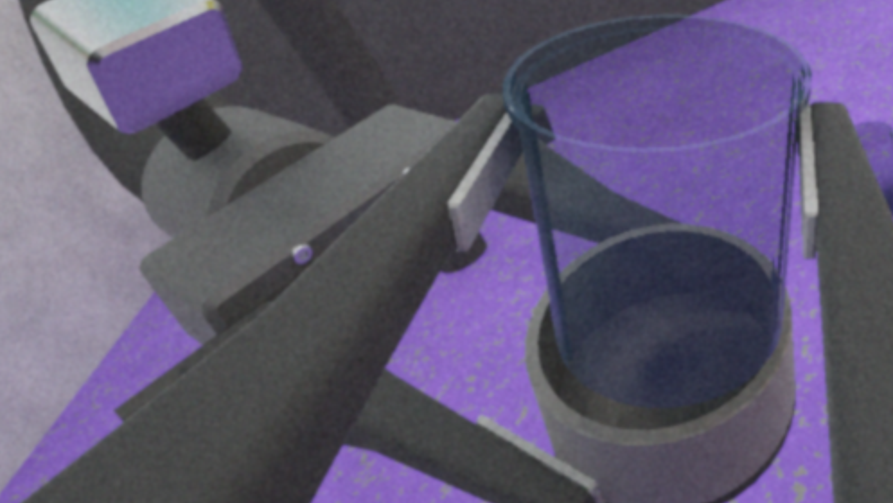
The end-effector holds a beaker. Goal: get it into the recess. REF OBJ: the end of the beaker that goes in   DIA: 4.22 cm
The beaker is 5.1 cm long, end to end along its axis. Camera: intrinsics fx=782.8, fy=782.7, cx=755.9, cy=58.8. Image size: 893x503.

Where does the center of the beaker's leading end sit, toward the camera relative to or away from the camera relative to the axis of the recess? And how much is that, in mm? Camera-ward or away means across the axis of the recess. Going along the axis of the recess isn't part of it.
Toward, 2.8 mm

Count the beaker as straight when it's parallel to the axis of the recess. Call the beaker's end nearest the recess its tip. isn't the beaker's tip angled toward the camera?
yes

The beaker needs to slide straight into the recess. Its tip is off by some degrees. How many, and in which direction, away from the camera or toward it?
7 degrees, toward the camera.

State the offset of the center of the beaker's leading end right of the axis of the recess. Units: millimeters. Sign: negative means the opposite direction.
2.2

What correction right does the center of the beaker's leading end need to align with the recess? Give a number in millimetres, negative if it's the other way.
-2.2

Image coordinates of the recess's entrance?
(659, 317)

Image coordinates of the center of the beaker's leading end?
(671, 315)

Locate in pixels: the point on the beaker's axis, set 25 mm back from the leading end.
(666, 205)

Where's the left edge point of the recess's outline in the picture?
(537, 345)

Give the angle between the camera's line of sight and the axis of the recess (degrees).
40°

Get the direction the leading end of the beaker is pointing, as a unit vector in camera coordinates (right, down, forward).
[-0.01, 0.91, 0.42]

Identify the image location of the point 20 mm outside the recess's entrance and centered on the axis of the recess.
(645, 243)

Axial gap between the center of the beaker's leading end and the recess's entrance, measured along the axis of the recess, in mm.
3.2 mm

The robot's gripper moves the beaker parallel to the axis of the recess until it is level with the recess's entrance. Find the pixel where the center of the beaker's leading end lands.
(673, 326)
